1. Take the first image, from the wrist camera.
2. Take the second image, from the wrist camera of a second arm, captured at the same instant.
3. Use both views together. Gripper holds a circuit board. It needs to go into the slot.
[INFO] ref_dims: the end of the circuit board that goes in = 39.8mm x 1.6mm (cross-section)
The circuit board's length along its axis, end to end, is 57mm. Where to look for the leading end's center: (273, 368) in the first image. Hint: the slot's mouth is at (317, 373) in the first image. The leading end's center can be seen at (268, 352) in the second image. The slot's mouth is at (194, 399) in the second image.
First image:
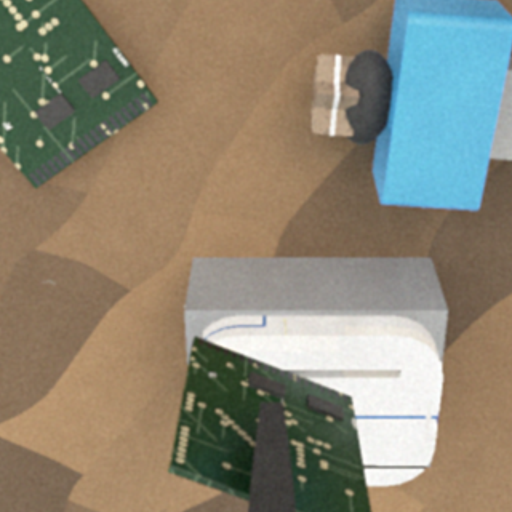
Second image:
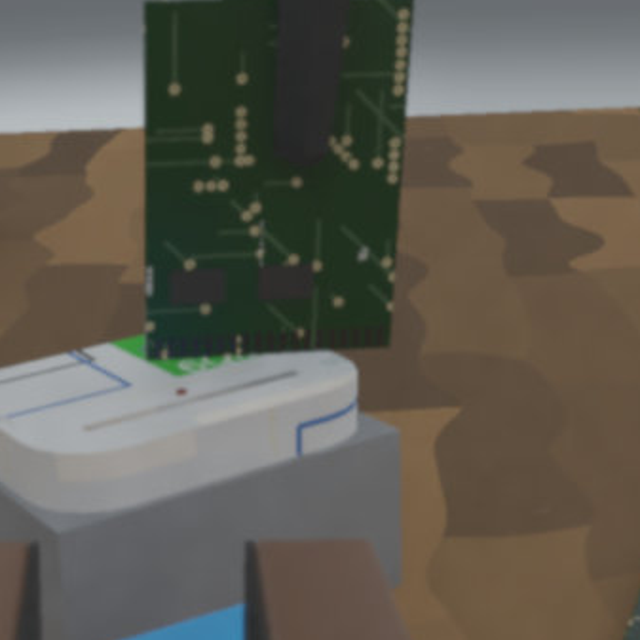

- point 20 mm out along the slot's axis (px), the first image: (320, 422)
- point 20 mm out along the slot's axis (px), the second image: (187, 280)
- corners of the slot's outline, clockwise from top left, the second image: (79, 427), (292, 370), (301, 374), (87, 431)
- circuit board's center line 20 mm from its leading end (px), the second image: (272, 235)
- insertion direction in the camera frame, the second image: [0.06, 0.94, 0.32]
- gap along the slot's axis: 7.2 mm
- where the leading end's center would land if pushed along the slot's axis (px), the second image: (270, 395)
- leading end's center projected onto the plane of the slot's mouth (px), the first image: (273, 352)

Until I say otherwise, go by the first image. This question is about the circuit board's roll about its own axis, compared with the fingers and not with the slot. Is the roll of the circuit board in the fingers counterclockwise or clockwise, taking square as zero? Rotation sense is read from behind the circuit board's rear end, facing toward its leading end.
clockwise

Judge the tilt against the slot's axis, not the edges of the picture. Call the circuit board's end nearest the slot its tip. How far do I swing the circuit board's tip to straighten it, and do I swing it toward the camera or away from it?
7°, toward the camera

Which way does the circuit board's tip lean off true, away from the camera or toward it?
Away

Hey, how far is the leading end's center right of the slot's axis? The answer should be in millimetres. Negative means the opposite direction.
-10.4

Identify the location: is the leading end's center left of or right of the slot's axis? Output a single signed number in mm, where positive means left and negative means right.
10.4

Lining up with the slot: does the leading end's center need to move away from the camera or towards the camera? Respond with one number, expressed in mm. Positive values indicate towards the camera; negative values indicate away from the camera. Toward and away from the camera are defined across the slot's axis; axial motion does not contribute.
-6.6

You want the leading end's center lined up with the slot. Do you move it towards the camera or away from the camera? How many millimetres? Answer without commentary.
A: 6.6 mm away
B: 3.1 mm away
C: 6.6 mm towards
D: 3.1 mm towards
A

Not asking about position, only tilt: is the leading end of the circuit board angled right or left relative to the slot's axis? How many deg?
0°

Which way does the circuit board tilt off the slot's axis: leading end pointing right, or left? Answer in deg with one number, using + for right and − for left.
0

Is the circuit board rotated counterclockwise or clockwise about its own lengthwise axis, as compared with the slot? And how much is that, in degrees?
23° clockwise

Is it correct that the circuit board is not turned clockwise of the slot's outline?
No
